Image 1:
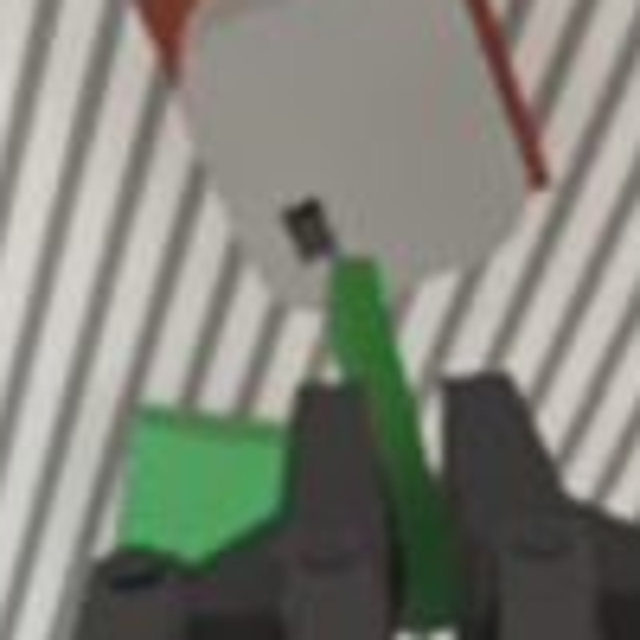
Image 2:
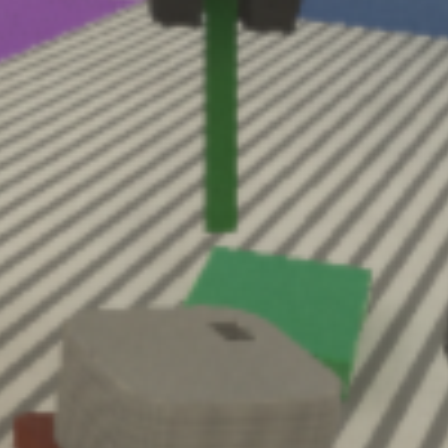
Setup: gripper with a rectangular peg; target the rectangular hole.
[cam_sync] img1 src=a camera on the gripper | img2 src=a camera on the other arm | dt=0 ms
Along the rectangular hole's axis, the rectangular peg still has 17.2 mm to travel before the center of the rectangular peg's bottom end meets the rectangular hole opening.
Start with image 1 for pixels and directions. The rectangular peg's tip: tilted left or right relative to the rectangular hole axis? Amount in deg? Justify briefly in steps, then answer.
Tip at [348, 283]
50 mm back along its center line: [427, 603]
If it were straight, that would be at [374, 536]
The difference has a component of 49.1 px right
At about 11.04 px/mm, that's 49.1 / 11.04 = 4.4 mm
Its back end leans asin(4.4 / 50) = 5° that way, so its tip points left
Answer: left, 5°
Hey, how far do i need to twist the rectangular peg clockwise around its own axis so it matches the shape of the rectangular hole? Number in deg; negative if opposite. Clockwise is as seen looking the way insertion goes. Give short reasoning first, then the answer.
Across its tip, its midline runs from [327, 283] to [370, 283]
Matched to the rectangular hole, that would run from [328, 291] to [368, 275]
So it's rolled about 27° clockwise
Answer: -27
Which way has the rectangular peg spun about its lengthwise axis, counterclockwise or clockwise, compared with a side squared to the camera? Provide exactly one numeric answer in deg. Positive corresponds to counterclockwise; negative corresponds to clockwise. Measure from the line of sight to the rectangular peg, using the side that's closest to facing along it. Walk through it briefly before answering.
Across its tip, its midline runs from [327, 283] to [370, 283]
Square to the camera, that would run from [327, 289] to [369, 278]
So it's rolled about 18° clockwise
Answer: -18
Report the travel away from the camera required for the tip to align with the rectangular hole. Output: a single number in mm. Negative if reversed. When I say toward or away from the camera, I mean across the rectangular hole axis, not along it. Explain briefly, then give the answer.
Image 1: tip at [348, 283], rectangular hole at [310, 231]
Image 2: tip at [219, 230], rectangular hole at [231, 330]
Let g be the gap along the axis, d the offset away from image 1's camera, and s the offset to the right in image 1
s ≈ 4.1 mm
In image 1 it looks 6.2 mm out along the axis: 0.42 g + 0.91 d - 0.02 s = 6.2
In image 2 it looks 15.6 mm out along the axis: 0.94 g + 0.33 d - 0.06 s = 15.6
Solving: g = 17.2 mm, d = -1.0 mm
Answer: 1.0
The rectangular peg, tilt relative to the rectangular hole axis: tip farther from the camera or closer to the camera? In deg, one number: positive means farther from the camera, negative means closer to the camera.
-10
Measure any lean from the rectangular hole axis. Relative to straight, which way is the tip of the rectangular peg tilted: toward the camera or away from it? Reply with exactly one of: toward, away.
toward
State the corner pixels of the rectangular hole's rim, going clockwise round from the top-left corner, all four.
[278, 211], [317, 196], [341, 251], [303, 266]
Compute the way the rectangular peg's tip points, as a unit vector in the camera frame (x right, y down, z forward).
[-0.13, -0.67, 0.73]
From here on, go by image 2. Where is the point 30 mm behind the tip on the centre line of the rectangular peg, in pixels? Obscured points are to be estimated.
[220, 42]
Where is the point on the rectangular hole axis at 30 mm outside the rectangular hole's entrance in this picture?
[254, 153]
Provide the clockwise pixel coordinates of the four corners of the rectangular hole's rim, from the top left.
[206, 322], [235, 321], [257, 339], [227, 340]
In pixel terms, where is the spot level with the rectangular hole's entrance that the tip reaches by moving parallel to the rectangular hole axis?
[207, 330]
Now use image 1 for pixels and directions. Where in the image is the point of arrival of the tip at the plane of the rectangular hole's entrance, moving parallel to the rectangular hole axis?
[342, 221]
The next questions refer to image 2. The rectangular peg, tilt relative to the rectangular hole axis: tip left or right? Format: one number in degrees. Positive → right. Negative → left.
7
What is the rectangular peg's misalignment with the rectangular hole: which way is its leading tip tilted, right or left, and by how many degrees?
Right, 7 degrees
